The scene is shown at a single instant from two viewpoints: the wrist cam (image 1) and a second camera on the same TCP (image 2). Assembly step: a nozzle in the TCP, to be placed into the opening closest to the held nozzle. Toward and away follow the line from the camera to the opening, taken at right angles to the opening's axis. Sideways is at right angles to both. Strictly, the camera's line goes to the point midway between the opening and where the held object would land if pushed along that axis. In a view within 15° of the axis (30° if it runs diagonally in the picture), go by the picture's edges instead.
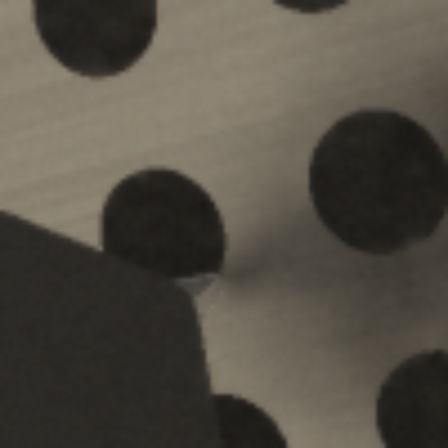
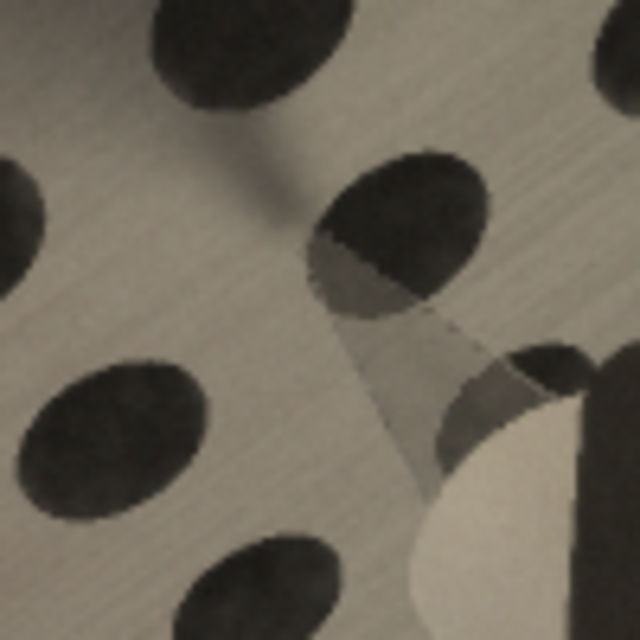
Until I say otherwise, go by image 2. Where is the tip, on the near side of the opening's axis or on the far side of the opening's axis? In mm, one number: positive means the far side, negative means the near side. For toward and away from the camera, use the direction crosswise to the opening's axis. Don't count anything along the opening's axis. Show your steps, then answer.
Image 2: tip at [315, 248], opening at [399, 236]
Image 1: tip at [215, 285], opening at [161, 236]
Let g be the gap along the axis, d the offset away from image 2's camera, and s the offset to the right in image 2
s ≈ -4.2 mm
In image 2 it looks -2.3 mm out along the axis: 0.74 g + 0.67 d + 0.01 s = -2.3
In image 1 it looks 5.6 mm across the axis (down is positive): -0.99 d - 0.14 s = 5.6
Solving: g = 1.5 mm, d = -5.1 mm
Answer: -5.1
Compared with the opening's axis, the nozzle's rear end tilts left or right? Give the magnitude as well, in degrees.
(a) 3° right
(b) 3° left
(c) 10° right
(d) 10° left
a
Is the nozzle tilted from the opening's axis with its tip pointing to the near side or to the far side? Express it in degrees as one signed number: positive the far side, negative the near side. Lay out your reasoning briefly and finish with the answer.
If it were straight, the nozzle would be seen about 47° from end-on
It's seen about 46° from end-on
Its rear end leans 47 - 46 = 1° to the near side, so its tip points to the far side
Answer: 1
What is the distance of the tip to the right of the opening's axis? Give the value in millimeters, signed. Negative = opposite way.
-4.2
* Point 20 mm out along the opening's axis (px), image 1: [49, 290]
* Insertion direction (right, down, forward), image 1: [0.51, -0.25, 0.82]
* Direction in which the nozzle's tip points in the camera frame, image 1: [0.55, -0.28, 0.79]
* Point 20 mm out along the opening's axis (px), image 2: [568, 455]
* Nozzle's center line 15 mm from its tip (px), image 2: [449, 403]
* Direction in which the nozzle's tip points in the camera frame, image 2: [-0.55, -0.61, 0.57]
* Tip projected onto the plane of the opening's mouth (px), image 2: [303, 232]
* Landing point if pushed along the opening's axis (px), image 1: [222, 281]
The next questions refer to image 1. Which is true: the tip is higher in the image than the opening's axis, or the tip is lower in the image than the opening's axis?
Lower
